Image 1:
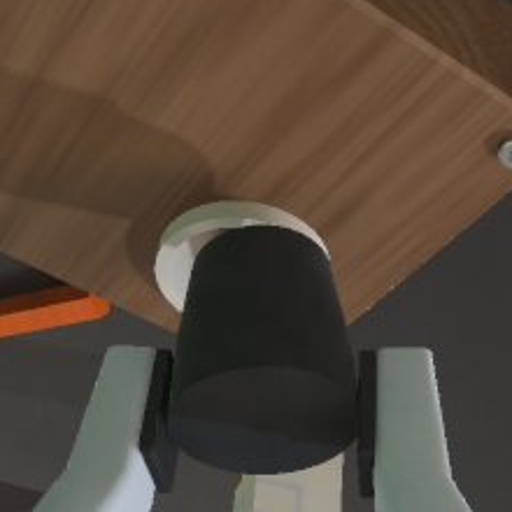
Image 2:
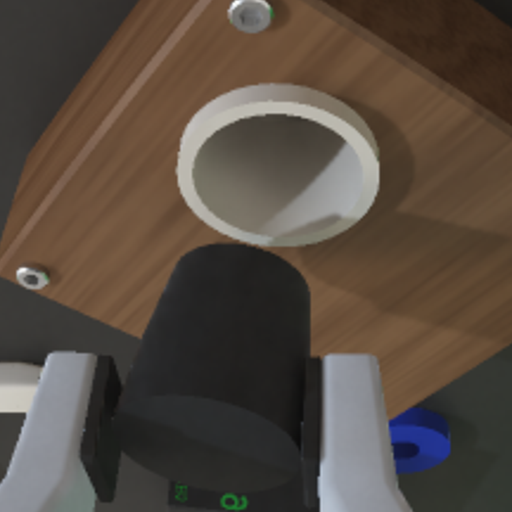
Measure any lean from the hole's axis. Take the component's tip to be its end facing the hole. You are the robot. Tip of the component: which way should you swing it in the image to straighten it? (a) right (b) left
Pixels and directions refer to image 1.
a
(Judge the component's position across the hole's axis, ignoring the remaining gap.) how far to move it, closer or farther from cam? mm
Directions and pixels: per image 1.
farther, 12.5 mm
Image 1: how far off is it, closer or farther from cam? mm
closer, 12.5 mm
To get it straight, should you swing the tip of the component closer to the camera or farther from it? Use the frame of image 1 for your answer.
closer
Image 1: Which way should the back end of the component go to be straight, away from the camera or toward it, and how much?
Away from the camera, 2 degrees.
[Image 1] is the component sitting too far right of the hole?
yes
